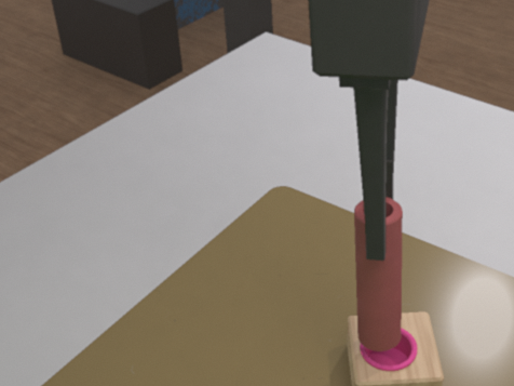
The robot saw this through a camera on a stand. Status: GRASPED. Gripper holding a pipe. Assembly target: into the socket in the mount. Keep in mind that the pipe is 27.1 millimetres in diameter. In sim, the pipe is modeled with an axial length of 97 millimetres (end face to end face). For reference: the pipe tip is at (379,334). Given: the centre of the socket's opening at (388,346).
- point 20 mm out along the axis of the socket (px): (389,324)
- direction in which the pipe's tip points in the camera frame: [0.04, 0.85, 0.52]
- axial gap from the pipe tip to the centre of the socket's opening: 11.9 mm
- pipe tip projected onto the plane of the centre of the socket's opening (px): (378,347)
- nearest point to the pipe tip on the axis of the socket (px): (389,333)
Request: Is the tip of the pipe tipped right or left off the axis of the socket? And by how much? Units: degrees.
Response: 2° right
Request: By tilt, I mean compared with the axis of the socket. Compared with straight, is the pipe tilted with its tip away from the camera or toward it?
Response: It's tilted with its tip toward the camera.
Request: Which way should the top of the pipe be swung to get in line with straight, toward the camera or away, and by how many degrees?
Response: Toward the camera, 2°
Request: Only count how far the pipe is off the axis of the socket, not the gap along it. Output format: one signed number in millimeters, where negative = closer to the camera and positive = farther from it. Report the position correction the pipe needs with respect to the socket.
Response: 2.0
